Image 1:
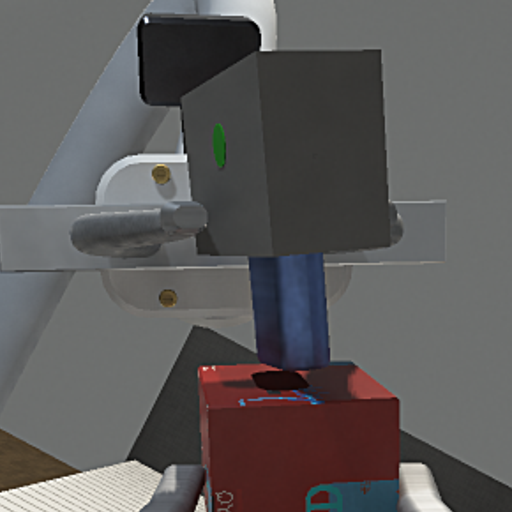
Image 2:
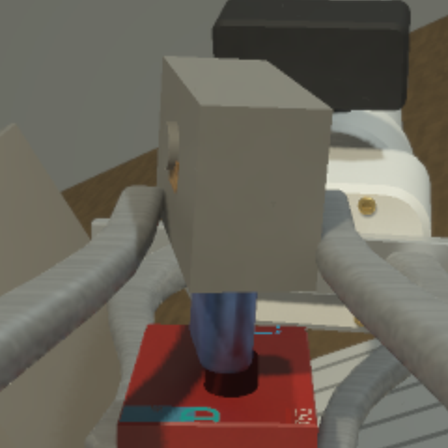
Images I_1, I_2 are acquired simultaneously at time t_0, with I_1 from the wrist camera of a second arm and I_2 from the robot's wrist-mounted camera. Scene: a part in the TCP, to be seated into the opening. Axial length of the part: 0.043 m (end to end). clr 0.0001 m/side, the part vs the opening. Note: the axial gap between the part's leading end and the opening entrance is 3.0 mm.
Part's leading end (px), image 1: [293, 363]
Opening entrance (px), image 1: [279, 380]
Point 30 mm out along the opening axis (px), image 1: [274, 188]
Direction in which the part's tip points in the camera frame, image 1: [0.07, 0.96, 0.26]
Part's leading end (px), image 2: [219, 347]
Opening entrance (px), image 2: [232, 370]
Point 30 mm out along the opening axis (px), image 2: [234, 186]
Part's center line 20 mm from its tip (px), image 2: [227, 228]
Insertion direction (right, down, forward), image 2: [-0.02, 0.97, 0.23]
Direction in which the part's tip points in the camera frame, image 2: [-0.08, 0.97, 0.25]
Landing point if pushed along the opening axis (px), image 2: [219, 365]
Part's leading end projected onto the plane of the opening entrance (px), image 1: [293, 381]
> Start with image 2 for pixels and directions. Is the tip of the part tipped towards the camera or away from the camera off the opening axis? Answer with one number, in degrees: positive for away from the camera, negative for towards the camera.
1.3
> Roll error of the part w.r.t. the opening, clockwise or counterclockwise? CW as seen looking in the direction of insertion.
Counterclockwise
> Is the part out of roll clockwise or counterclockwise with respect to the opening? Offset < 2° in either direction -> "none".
Counterclockwise
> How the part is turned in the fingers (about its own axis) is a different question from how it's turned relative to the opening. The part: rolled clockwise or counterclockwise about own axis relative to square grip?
Counterclockwise
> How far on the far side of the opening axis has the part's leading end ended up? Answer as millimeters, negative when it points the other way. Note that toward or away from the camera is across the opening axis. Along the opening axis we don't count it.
1.9
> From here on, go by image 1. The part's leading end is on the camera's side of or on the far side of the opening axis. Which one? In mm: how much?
1.6 mm to the camera's side
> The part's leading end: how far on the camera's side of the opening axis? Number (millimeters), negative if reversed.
1.6
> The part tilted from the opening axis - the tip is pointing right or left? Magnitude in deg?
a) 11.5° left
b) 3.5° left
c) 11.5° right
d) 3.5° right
d
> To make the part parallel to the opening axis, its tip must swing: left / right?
Left
